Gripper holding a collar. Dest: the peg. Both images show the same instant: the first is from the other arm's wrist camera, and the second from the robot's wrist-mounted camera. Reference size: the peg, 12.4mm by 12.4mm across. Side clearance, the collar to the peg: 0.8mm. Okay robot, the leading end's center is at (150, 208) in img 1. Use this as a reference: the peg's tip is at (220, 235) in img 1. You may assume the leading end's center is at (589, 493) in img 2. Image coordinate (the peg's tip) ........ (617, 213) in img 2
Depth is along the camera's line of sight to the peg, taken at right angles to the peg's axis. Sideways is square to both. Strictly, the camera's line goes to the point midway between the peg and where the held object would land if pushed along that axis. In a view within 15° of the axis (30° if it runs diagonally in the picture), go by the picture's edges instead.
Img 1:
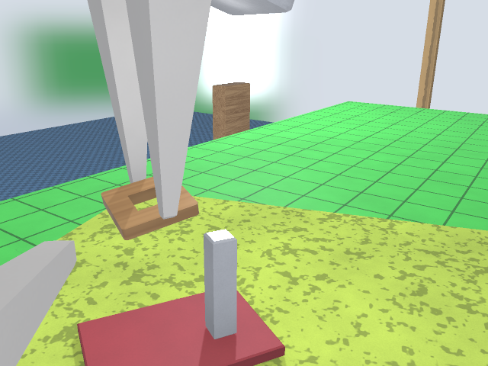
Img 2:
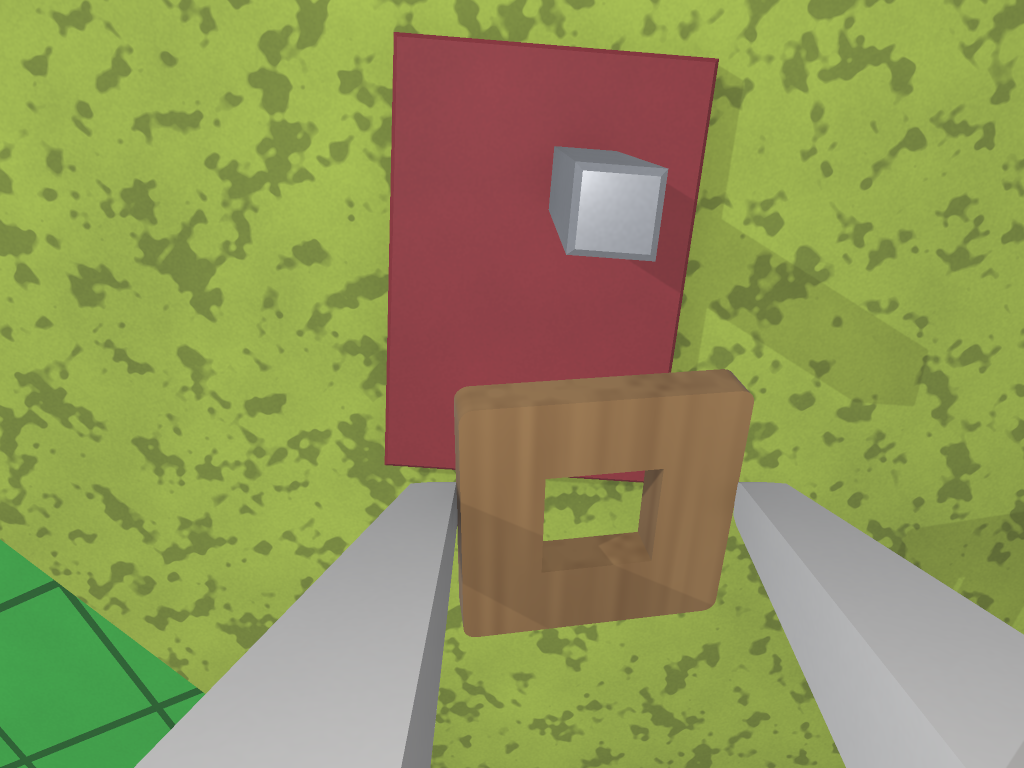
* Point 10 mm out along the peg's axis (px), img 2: (628, 223)
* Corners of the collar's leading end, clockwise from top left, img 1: (102, 203), (170, 181), (200, 214), (125, 241)

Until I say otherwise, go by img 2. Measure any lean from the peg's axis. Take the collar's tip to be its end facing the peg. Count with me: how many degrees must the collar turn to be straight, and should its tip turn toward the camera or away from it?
12 degrees, away from the camera.
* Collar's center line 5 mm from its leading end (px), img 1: (148, 199)
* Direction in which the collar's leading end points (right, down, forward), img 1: [0.05, 0.85, 0.52]
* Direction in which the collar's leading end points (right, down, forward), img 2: [-0.16, -0.48, 0.86]

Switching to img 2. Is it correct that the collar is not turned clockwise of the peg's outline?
Yes
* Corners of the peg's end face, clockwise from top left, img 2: (582, 170), (661, 176), (650, 254), (574, 249)

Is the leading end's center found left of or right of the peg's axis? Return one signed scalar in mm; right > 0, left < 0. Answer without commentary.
-16.5

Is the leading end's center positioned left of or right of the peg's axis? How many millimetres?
Left, 16.5 mm
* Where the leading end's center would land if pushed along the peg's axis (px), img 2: (577, 435)
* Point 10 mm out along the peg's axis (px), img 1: (219, 215)

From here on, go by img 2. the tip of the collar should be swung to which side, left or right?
right

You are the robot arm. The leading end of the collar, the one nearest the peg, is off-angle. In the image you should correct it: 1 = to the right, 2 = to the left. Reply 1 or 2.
1

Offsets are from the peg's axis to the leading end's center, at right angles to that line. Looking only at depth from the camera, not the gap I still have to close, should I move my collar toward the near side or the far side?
Toward the near side.

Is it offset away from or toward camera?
Away
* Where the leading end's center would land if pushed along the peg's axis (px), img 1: (152, 246)
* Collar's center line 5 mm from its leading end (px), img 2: (599, 518)

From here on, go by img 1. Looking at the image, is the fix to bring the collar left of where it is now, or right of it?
The fix is to bring it right.
